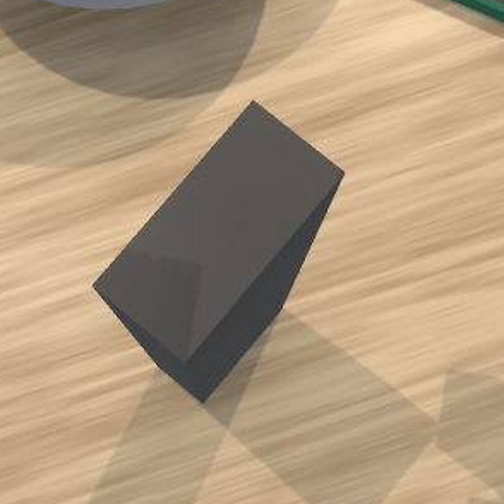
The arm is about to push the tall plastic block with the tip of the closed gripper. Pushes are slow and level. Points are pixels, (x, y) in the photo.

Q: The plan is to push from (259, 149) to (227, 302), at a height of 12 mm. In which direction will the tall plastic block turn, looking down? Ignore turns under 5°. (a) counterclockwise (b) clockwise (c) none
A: c
